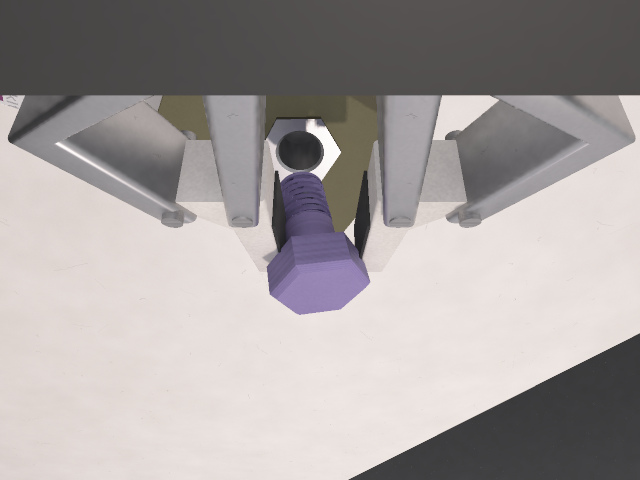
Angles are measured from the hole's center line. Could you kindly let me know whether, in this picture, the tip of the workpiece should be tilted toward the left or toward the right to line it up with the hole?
The tip should be tilted toward the right.
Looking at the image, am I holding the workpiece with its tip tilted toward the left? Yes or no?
Yes
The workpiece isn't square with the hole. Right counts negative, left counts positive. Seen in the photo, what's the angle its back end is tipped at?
-7°
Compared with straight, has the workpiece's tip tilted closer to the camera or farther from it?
Closer to the camera.
